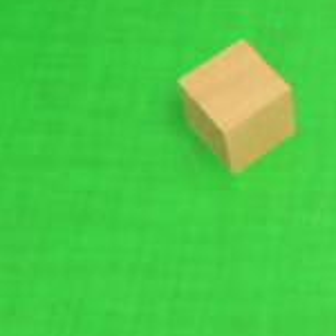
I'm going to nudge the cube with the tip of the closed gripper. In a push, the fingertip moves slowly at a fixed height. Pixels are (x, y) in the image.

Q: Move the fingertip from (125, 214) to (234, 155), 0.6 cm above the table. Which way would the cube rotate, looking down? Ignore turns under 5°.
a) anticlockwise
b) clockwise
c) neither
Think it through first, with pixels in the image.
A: In the image, it goes mostly right.
The center of mass is at (237, 107). Projected to the push's height, it's at (239, 118).
The push's line passes below the center of mass.
Pushing right, below the center of mass, turns it counterclockwise.
Answer: a
